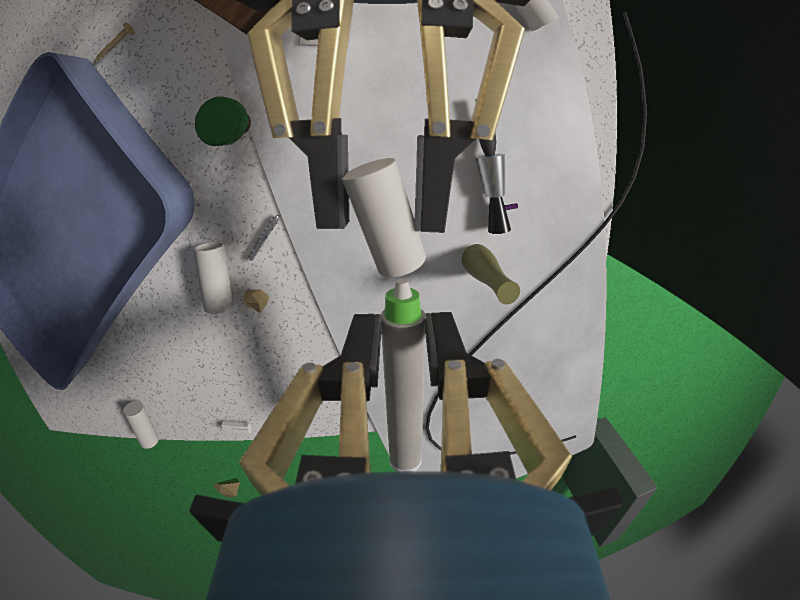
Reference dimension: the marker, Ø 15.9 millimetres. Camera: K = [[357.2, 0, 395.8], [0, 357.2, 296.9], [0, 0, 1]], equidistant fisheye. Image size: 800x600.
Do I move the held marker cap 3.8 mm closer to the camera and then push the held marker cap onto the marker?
Not yet. Swing the held marker cap's tail end 15.8° right and 6.3° farther from the camera, pivoting on its leading end. Then make that move, and slide it straight on.
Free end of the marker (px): [402, 281]
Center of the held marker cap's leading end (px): [401, 263]
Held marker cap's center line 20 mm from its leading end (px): [386, 220]
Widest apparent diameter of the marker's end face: 12 px
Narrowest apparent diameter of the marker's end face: 5 px
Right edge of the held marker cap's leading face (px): [425, 256]
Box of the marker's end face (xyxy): [396, 278, 407, 283]
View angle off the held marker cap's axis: 61.9°
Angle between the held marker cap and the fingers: 19.3°
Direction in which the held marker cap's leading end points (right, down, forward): [0.30, 0.78, 0.54]
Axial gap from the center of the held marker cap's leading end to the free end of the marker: 6.5 mm
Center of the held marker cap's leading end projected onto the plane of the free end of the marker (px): [402, 277]
